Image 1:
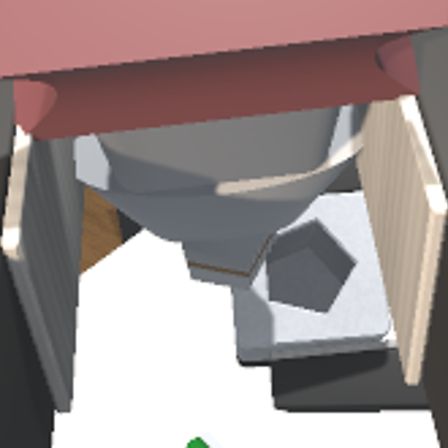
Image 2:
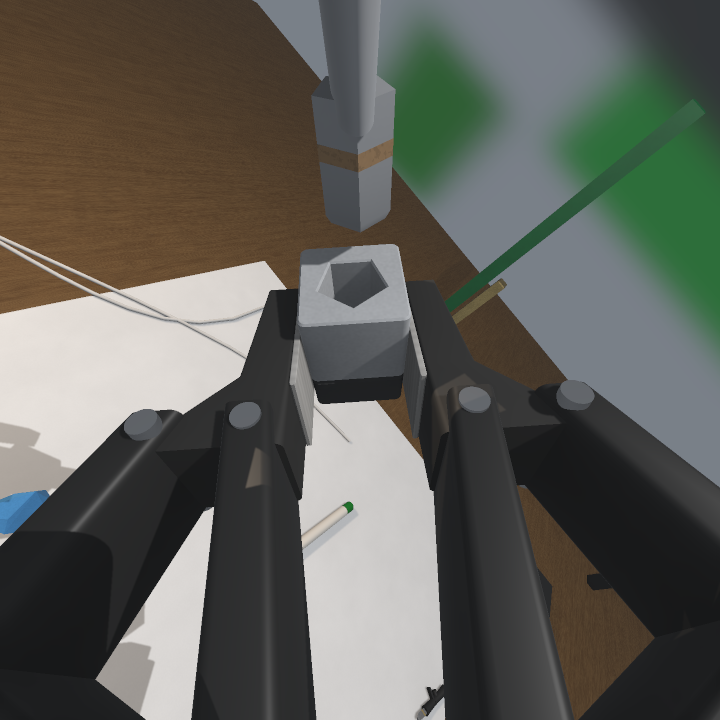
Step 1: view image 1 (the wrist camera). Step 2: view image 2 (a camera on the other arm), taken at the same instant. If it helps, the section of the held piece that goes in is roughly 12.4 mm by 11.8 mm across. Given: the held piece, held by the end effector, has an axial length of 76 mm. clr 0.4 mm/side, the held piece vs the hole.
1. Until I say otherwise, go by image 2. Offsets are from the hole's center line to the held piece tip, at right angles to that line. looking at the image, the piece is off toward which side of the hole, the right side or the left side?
the right side

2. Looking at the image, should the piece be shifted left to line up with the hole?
Yes

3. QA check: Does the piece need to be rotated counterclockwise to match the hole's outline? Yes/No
No

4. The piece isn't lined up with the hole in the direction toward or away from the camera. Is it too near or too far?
Too far

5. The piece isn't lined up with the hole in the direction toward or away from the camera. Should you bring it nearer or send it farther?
Nearer
